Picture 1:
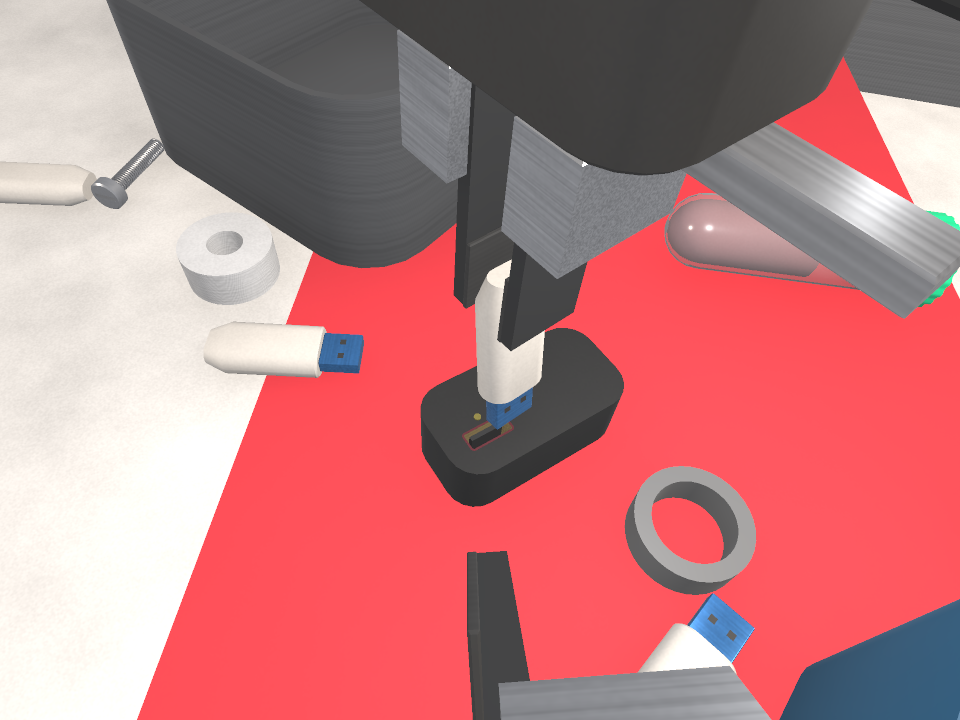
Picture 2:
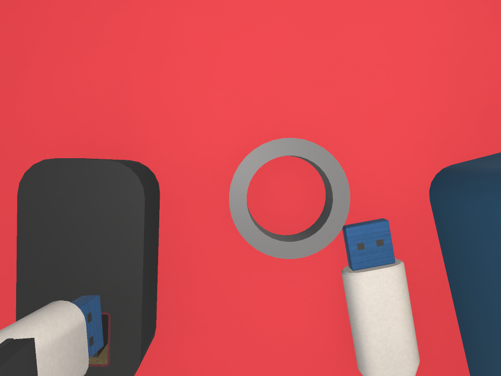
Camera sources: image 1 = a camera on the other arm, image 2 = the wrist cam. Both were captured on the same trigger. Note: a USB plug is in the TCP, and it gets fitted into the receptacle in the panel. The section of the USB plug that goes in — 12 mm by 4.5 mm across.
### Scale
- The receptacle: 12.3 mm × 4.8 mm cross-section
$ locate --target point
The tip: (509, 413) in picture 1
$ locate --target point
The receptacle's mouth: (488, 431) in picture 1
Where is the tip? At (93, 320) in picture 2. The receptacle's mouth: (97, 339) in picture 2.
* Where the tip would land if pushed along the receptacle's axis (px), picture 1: (507, 421)
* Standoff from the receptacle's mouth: 4.3 mm

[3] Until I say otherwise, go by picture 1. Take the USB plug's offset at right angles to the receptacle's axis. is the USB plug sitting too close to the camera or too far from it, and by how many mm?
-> too far from the camera, 4.0 mm

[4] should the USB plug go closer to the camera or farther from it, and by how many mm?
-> closer to the camera, 4.0 mm

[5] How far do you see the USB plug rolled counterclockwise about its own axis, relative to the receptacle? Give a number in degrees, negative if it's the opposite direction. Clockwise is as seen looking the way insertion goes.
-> 6

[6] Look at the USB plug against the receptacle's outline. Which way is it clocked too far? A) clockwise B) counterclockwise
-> B

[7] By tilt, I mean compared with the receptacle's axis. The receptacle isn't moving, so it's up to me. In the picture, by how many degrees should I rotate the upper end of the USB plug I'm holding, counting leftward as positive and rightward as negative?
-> -6°

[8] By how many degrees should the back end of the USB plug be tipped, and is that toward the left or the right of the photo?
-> 6°, toward the right.
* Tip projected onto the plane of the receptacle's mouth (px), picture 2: (98, 314)
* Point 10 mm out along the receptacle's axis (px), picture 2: (83, 357)
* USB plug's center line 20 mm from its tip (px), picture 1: (510, 359)
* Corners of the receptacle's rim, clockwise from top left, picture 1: (463, 435), (502, 414), (512, 428), (473, 449)

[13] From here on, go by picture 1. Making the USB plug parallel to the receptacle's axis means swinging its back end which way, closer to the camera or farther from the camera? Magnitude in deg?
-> Closer, 6°

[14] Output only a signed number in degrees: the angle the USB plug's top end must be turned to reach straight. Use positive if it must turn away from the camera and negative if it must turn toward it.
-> -6

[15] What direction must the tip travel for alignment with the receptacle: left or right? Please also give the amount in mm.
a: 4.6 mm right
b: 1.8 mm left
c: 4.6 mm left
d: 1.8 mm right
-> c
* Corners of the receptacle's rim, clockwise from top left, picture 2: (88, 314), (108, 314), (107, 364), (87, 364)
